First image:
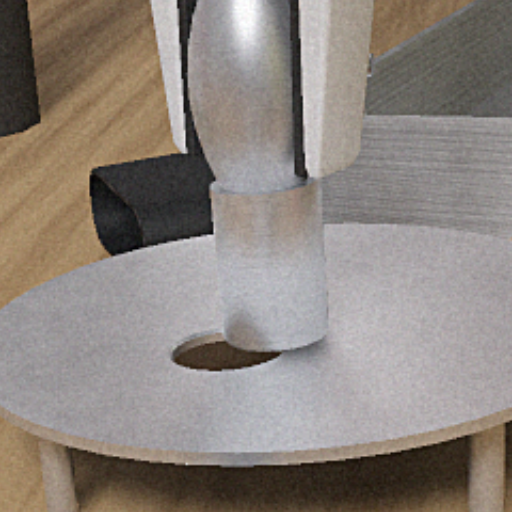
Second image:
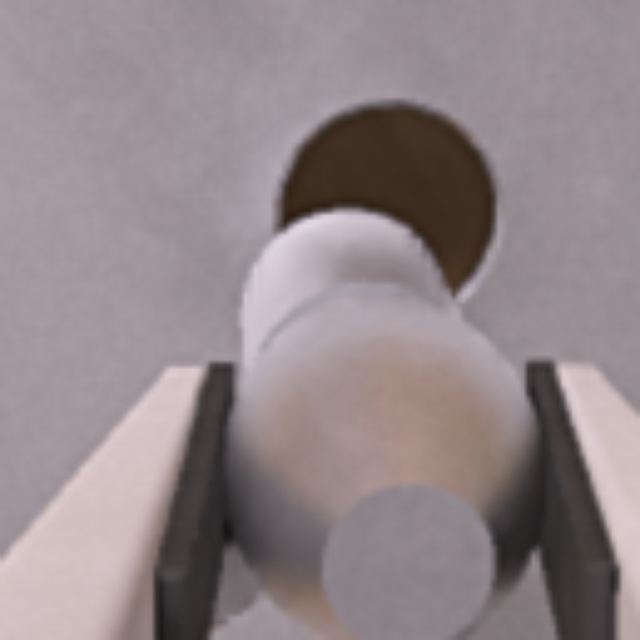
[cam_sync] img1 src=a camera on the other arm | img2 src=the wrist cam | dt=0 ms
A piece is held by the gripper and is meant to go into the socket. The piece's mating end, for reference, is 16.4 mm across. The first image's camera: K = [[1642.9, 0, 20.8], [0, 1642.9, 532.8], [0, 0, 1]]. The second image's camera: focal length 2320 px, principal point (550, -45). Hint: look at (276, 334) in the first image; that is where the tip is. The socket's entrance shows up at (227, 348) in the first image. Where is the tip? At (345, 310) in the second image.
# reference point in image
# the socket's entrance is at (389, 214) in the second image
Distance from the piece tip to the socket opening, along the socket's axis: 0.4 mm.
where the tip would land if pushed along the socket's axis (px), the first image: (276, 337)
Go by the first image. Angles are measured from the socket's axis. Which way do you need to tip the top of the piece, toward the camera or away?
toward
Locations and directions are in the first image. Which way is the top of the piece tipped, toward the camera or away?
away
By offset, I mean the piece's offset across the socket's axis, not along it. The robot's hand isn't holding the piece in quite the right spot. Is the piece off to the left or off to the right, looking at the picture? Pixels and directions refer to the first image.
It's off to the right.
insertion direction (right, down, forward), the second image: [-0.11, -0.09, 0.99]
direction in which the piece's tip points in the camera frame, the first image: [0.14, 0.90, 0.41]
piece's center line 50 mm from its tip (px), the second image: (397, 523)
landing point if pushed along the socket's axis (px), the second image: (345, 308)
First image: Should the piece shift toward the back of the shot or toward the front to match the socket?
Toward the front
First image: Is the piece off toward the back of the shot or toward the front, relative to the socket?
Toward the back
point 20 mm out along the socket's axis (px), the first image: (218, 223)
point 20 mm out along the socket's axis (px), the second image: (402, 270)
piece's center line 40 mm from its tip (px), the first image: (256, 75)
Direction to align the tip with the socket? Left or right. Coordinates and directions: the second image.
right
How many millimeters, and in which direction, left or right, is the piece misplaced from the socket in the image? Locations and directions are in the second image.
4 mm, left
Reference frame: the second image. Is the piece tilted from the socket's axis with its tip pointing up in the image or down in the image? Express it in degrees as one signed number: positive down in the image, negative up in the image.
-1
